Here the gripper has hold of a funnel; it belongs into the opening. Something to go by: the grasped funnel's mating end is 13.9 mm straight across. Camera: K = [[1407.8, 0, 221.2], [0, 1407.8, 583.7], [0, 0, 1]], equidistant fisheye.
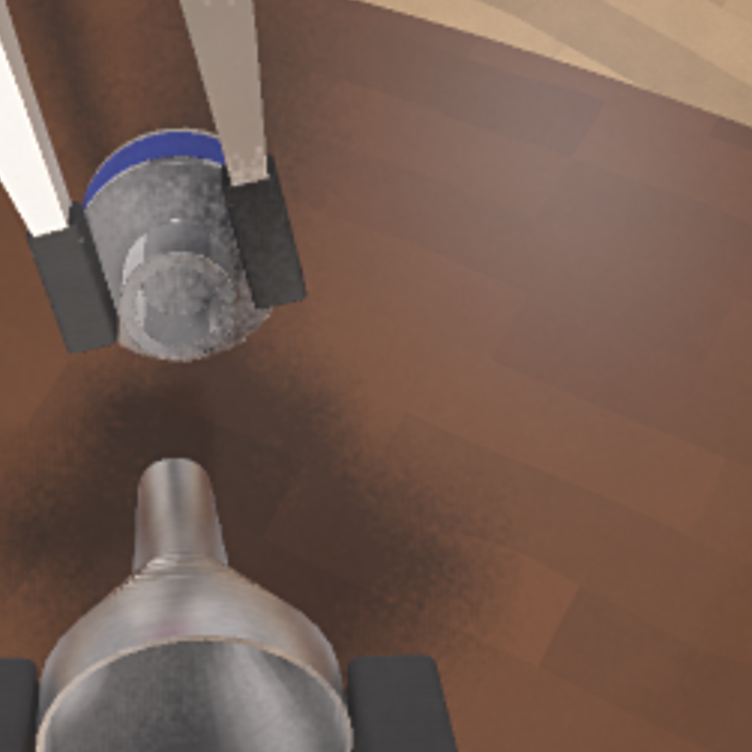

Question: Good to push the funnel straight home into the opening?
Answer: Not yet. Swing the funnel's back end 3° left and 5° to the near side, pivoting on its leading end. Shift the funnel 2.8 mm to the near side. Then slide it straight in.
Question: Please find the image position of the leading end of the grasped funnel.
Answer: [174, 488]
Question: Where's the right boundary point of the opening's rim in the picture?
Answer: [221, 307]
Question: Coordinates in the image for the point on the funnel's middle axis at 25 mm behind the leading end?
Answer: [182, 589]
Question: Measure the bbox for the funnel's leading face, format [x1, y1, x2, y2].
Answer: [138, 458, 210, 518]
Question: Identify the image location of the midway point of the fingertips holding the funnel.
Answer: [192, 696]
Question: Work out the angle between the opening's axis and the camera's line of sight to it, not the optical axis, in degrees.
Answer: 21
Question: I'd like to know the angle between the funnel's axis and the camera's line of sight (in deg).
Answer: 34
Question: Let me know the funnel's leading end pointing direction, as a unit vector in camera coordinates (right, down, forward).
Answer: [-0.07, -0.61, 0.79]
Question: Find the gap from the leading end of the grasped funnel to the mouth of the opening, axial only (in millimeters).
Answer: 69.6
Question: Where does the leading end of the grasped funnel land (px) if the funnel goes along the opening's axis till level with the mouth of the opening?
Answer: [177, 320]
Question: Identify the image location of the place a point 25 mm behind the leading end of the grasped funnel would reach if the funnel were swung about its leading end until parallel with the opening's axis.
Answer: [173, 575]
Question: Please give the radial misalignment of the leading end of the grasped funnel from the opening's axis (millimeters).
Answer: 2.8
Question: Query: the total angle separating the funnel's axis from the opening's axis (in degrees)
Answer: 6
